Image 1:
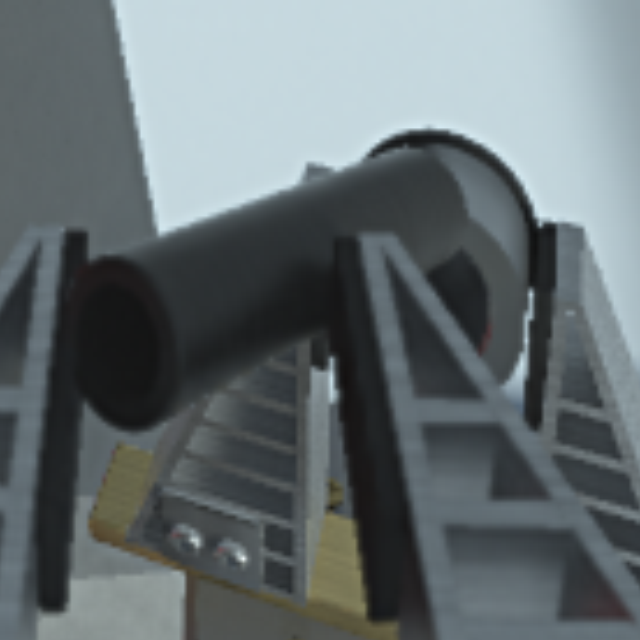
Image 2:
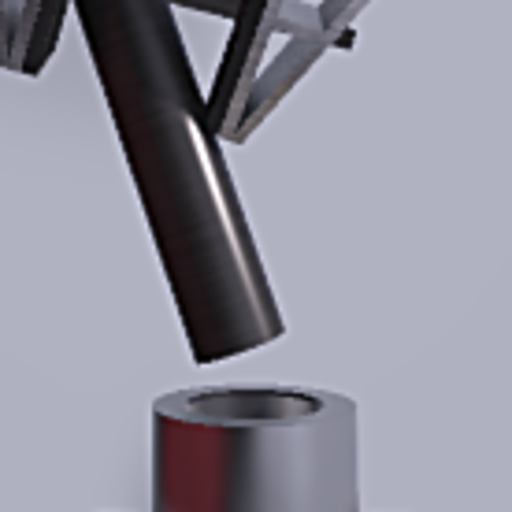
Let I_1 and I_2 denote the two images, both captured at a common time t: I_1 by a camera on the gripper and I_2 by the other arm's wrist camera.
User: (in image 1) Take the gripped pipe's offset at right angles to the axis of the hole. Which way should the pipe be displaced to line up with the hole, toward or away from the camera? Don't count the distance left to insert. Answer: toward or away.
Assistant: away
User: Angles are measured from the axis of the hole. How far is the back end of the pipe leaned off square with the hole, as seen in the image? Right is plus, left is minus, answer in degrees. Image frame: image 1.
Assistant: -19°
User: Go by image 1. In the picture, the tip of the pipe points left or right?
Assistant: right
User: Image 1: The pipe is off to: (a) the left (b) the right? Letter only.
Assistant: a
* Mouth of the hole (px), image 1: (420, 303)
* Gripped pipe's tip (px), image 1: (415, 205)
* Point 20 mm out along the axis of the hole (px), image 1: (403, 372)
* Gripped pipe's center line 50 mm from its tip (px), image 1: (182, 313)
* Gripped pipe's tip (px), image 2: (240, 346)
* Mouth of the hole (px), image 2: (254, 403)
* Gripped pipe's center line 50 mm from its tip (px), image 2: (128, 22)
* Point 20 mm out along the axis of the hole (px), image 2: (253, 244)
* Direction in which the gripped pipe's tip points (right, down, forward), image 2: [0.33, 0.93, -0.14]
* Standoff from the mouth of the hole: 5.2 mm
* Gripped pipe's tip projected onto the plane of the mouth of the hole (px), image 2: (240, 383)
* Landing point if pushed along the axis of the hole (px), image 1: (419, 193)
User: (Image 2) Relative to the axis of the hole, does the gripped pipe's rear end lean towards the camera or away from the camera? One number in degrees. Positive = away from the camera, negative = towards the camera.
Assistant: 0
